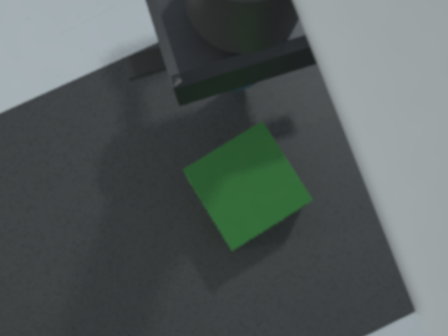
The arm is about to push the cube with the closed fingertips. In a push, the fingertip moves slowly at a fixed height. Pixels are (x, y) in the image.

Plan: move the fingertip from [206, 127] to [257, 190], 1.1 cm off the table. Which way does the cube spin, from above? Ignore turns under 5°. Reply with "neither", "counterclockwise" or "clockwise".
clockwise
